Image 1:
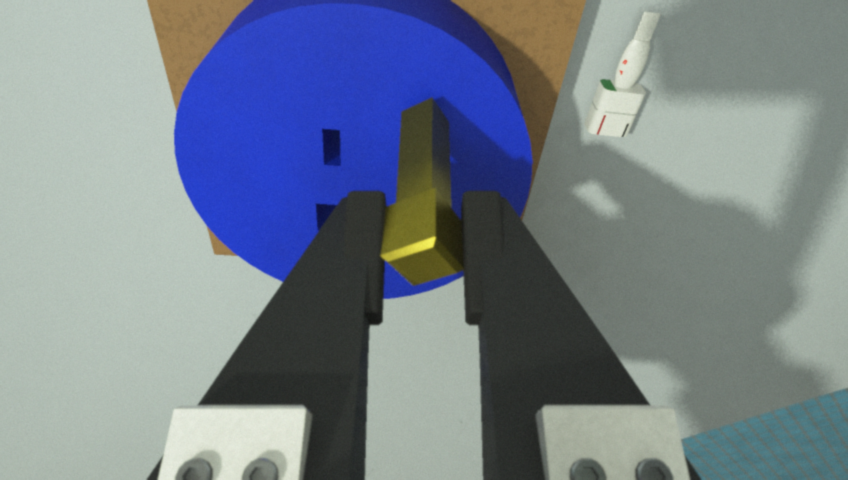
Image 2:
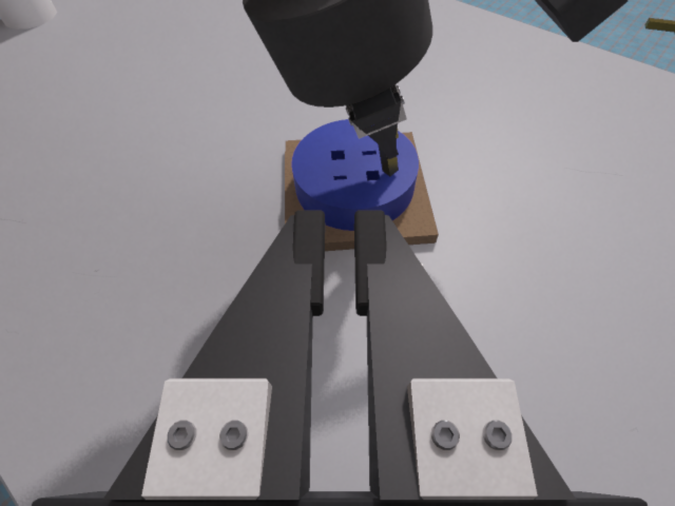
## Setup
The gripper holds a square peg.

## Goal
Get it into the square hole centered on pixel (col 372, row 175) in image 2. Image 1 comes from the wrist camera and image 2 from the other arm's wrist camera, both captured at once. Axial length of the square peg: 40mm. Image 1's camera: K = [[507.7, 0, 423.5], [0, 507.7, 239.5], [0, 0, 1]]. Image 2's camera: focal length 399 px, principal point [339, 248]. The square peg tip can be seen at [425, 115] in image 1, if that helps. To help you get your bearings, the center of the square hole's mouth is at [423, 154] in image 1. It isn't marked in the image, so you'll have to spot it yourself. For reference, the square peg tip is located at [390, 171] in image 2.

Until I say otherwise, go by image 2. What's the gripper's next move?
Swing the square peg's tail end 10° to the right and 2° further from the camera, pivoting on its tip. Turn it 35° clockwise, as seen from its tail end. Shift the square peg 11.3 mm to the left and 2.7 mm nearer to the camera. Then slide it straight in.

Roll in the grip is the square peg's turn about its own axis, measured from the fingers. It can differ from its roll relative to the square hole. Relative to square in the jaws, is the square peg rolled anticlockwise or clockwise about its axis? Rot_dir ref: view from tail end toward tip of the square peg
Anticlockwise
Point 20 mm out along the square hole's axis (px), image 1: [422, 207]
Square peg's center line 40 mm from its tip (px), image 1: [422, 265]
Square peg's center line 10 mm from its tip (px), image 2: [389, 160]
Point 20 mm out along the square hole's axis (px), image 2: [374, 152]
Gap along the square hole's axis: 2.2 mm
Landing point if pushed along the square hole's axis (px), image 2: [390, 173]
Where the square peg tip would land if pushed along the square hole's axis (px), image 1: [425, 110]

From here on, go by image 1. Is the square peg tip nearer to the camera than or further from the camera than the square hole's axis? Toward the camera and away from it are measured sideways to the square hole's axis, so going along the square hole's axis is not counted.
Nearer
